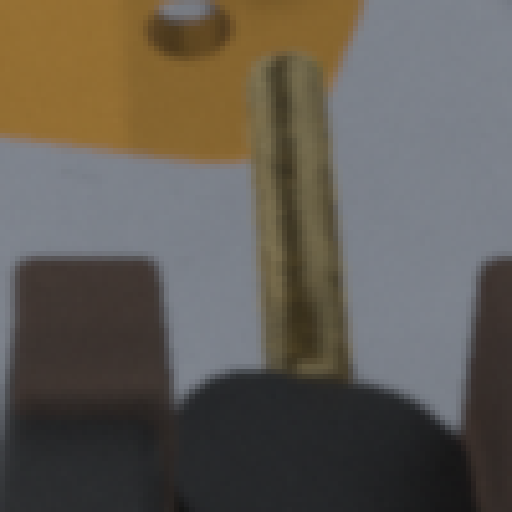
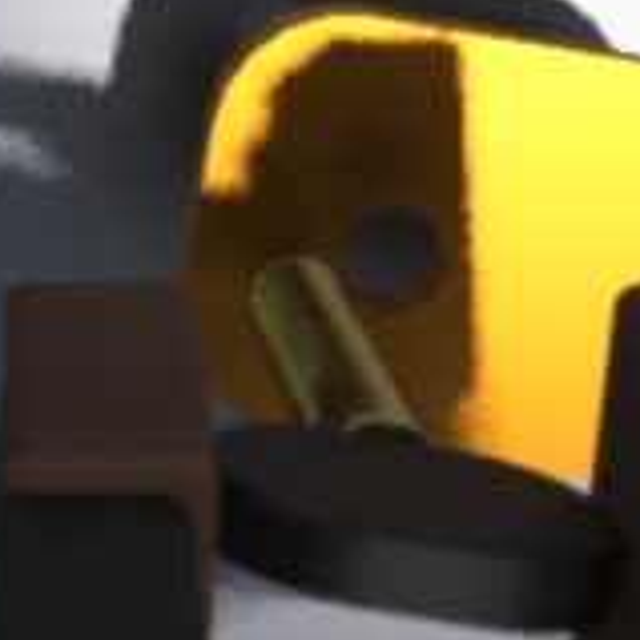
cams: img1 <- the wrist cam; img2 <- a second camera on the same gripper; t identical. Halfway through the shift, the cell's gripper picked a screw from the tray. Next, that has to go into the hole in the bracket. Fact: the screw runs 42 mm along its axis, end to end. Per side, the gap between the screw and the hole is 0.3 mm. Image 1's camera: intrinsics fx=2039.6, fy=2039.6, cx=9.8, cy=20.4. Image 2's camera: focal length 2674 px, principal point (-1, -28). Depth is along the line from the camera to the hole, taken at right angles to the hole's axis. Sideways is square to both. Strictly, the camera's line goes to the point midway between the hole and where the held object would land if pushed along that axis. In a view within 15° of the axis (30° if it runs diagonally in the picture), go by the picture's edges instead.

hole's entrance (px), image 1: (189, 29)
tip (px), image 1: (285, 77)
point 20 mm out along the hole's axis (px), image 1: (204, 229)
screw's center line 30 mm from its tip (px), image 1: (312, 413)
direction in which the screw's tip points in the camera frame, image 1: [0.04, -0.69, 0.72]
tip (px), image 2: (295, 302)
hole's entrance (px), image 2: (393, 262)
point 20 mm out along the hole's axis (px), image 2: (451, 362)
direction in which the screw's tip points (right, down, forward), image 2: [-0.04, -0.17, 0.99]
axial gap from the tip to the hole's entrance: 5.9 mm
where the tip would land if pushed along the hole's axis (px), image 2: (284, 275)
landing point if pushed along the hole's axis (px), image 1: (278, 22)

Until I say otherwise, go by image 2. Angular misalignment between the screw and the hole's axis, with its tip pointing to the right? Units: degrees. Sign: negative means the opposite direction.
-1

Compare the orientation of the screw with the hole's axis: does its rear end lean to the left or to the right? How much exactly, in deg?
right, 1°

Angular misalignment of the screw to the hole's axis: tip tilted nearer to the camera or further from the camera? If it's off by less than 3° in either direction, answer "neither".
neither

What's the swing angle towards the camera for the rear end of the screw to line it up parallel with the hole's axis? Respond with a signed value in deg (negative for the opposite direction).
+1
